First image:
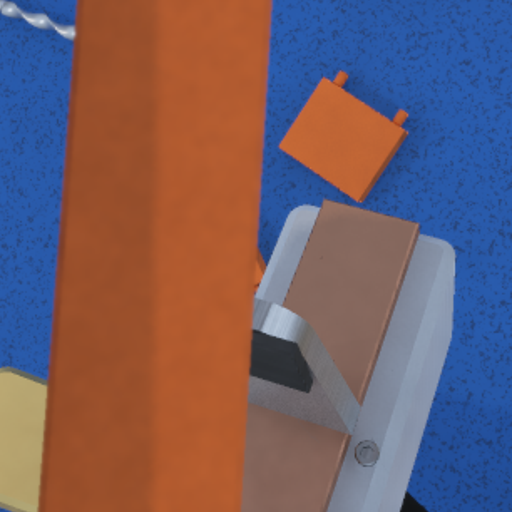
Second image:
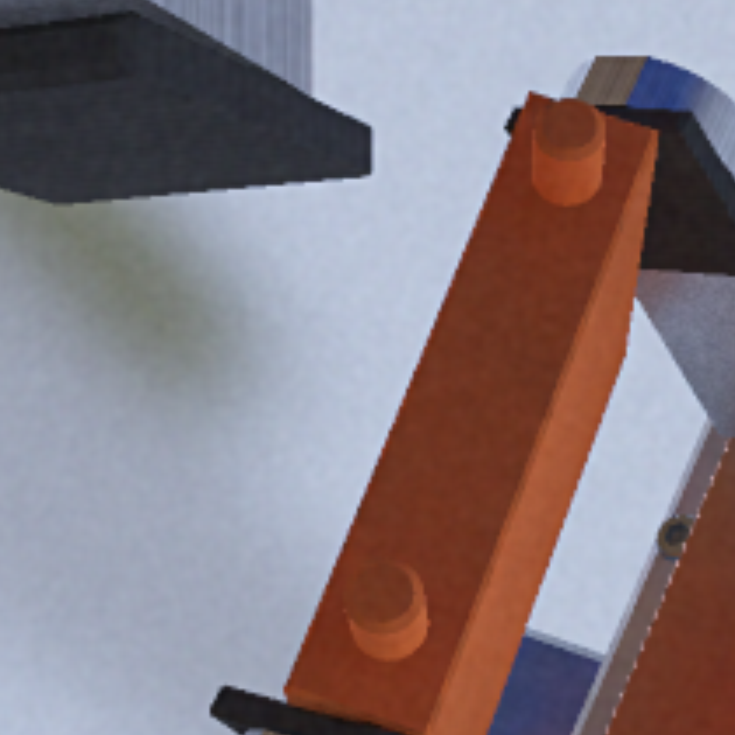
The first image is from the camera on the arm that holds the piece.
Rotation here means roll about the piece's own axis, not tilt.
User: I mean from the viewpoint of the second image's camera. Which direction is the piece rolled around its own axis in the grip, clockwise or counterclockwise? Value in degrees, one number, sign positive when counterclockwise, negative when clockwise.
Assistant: 3.7
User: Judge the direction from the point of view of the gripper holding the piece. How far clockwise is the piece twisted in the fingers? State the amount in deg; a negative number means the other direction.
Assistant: 3.7
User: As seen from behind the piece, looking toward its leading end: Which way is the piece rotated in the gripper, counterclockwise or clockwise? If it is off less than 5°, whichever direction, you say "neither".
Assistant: neither
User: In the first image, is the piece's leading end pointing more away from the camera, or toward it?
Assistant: Away
